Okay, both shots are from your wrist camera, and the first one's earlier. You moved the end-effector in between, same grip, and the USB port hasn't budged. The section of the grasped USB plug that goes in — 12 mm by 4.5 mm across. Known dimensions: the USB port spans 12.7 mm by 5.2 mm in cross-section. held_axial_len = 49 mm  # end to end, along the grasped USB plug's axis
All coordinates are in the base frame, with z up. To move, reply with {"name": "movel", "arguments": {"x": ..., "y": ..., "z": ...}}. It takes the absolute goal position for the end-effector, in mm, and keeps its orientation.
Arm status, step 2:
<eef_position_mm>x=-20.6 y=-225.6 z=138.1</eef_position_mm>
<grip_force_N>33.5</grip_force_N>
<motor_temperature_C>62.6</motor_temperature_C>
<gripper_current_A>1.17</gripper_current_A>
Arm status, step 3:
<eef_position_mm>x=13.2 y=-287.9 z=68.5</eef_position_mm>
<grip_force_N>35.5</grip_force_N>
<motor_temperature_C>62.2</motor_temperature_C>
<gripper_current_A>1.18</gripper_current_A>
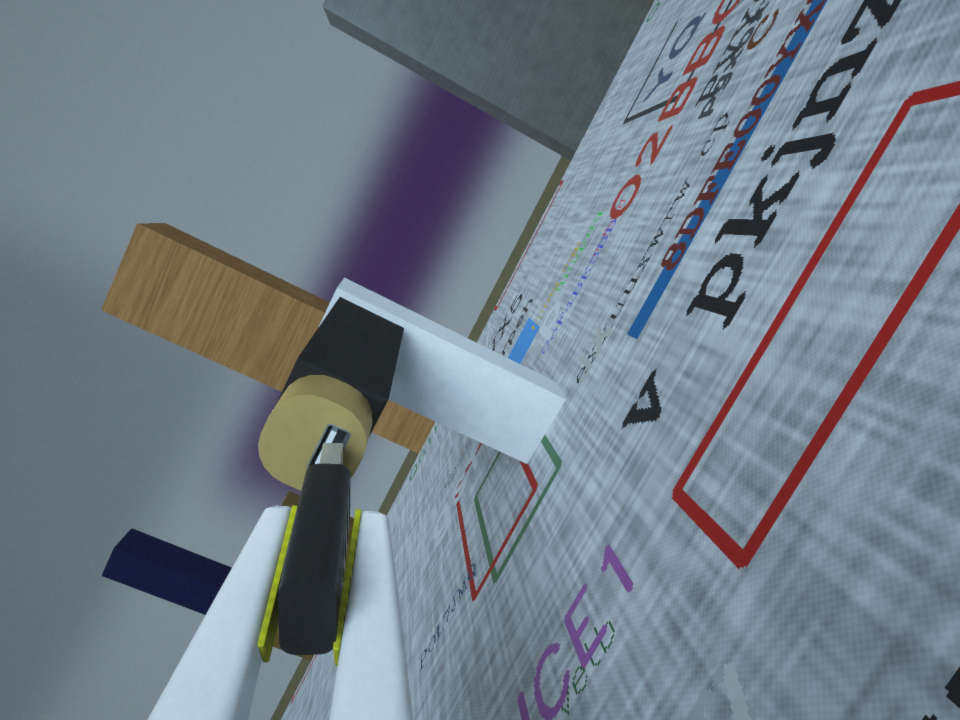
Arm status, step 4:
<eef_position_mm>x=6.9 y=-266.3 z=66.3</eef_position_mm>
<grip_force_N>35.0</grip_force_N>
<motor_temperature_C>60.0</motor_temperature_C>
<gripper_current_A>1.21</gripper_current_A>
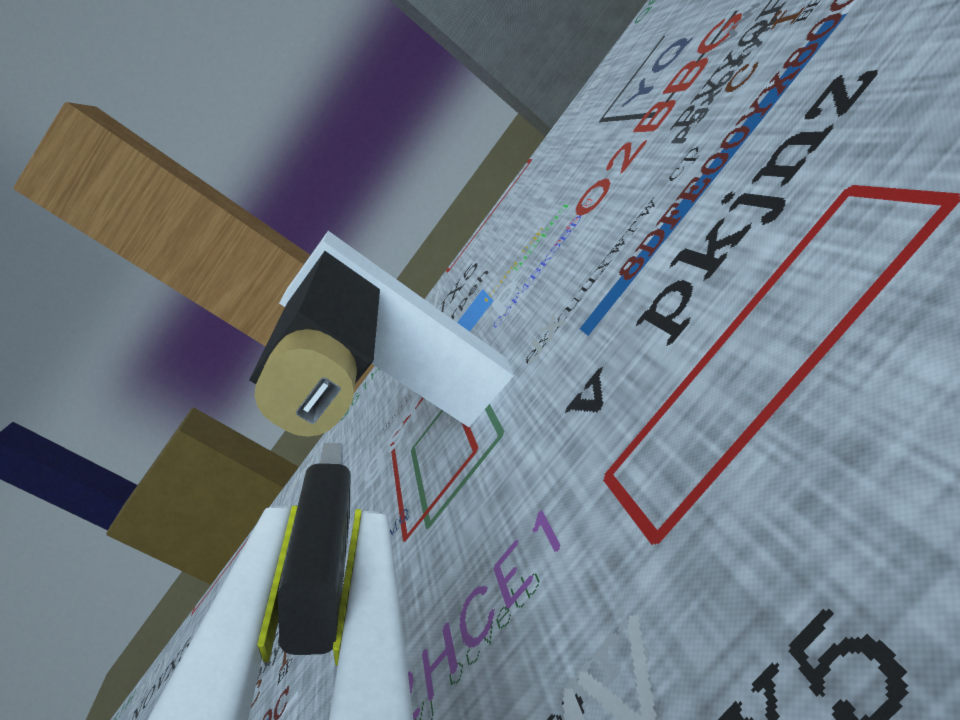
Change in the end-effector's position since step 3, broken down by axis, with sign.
x=-6.3 y=21.6 z=-2.2
